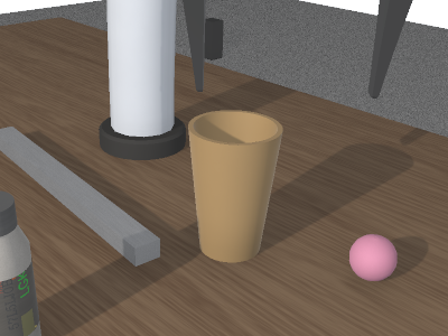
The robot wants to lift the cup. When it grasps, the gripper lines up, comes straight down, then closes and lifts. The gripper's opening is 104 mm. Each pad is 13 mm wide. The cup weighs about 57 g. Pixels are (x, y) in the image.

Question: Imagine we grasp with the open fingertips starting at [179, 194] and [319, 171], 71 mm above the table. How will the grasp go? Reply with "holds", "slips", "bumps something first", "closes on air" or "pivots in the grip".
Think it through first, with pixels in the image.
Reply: Way in: clear.
The fingers overlap it by 27 mm from their tips.
They meet a corner or a slope.
That's too steep for friction to hold.
Answer: slips
